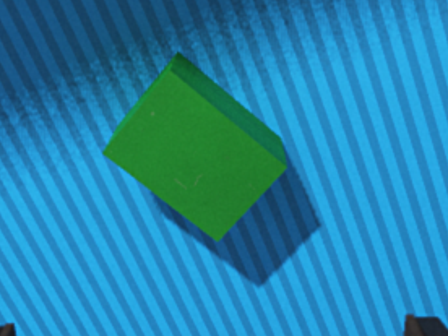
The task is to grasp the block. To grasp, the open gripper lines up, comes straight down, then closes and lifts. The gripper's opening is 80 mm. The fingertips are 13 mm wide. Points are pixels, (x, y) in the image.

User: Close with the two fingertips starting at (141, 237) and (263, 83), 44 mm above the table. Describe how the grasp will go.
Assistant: The fingers miss it, and close on air.
